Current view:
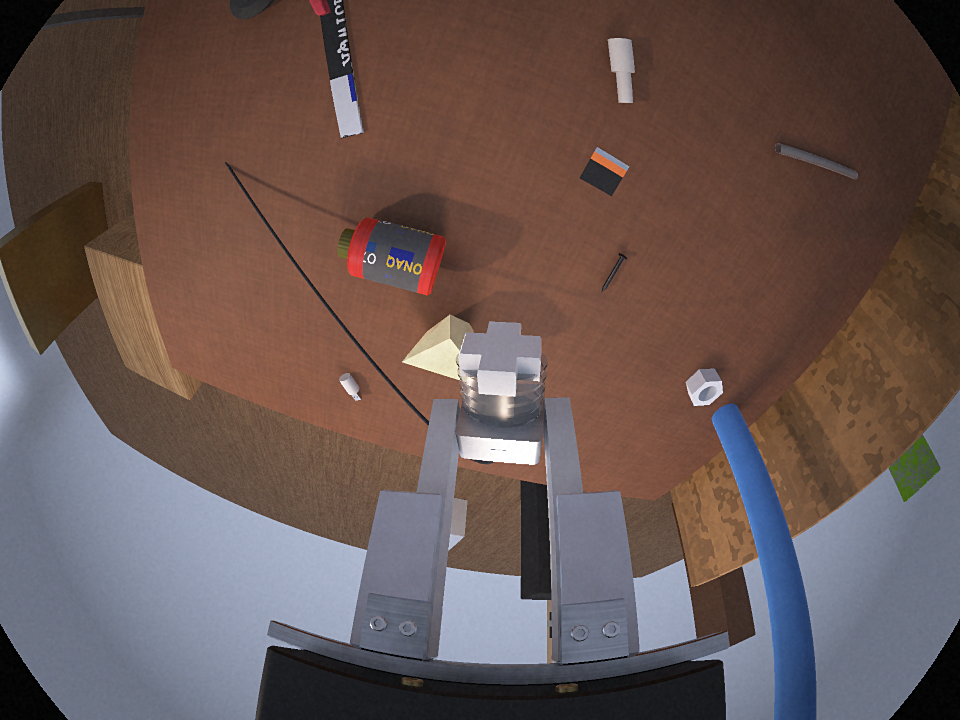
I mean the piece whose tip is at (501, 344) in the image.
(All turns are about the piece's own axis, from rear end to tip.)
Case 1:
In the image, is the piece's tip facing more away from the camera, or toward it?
toward
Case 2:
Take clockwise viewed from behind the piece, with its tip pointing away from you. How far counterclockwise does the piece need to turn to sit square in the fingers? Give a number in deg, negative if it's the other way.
-5.7
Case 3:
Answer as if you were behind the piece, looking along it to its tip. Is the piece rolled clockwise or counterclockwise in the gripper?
counterclockwise
